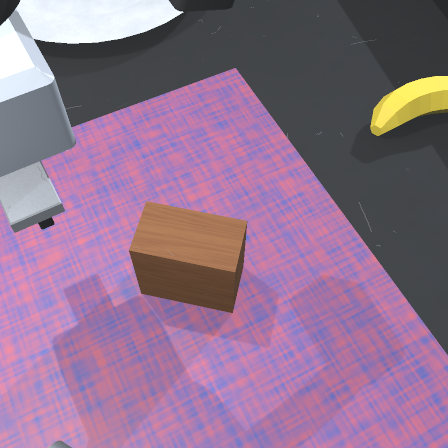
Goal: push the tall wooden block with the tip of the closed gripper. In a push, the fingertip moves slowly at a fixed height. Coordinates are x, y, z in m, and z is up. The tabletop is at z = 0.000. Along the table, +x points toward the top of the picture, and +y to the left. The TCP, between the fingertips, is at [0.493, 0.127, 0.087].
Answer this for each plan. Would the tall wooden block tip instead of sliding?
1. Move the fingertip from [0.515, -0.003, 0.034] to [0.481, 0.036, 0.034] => No.
